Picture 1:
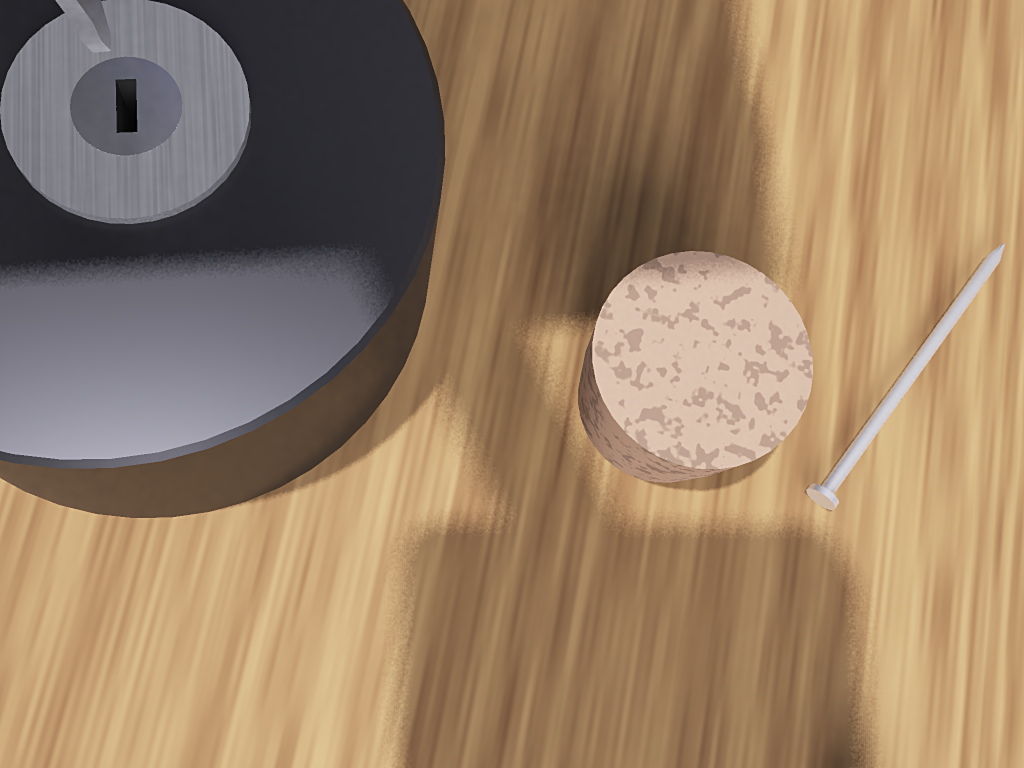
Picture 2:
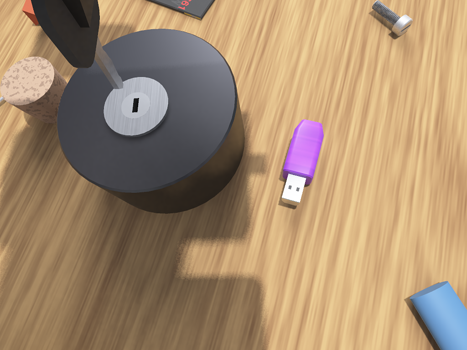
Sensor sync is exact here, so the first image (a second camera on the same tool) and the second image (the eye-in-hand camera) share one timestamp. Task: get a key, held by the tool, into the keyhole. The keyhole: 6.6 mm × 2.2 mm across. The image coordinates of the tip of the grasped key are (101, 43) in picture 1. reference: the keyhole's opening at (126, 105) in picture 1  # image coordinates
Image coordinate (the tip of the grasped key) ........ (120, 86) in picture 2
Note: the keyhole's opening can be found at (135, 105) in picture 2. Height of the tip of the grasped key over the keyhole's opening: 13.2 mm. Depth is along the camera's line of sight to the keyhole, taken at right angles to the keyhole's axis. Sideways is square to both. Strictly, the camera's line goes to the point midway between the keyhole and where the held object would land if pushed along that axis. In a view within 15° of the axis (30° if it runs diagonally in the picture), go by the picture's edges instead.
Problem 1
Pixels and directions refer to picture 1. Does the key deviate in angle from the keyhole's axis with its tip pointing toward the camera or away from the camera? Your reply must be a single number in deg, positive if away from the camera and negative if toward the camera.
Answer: -5
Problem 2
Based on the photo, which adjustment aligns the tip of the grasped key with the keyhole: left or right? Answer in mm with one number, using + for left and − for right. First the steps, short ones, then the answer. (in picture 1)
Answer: Tip at (101, 43), keyhole at (126, 105)
Gap along the axis ≈ 13.2 mm
Pushed straight in, it lands at (128, 106)
Its miss has a component of 1.2 px right
Scale that way ≈ 9.16 px/mm
Offset = 1.2 / 9.16 = 0.1 mm
Answer: 0.1
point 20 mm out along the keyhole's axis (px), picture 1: (84, 5)
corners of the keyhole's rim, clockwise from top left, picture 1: (115, 79), (136, 78), (137, 132), (116, 133)
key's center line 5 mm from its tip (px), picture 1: (84, 14)
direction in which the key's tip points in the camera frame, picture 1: [0.00, 0.28, 0.96]
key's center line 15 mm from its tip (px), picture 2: (104, 60)
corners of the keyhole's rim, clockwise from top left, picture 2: (133, 98), (139, 98), (137, 112), (132, 112)
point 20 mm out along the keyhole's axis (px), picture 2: (112, 74)
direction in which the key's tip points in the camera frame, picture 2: [0.00, 0.28, 0.96]
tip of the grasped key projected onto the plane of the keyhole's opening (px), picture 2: (135, 105)
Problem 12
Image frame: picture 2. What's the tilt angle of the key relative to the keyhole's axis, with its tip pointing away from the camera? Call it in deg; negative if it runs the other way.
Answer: 6
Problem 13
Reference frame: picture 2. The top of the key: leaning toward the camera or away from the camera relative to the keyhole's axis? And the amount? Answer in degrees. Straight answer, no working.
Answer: 6 deg toward
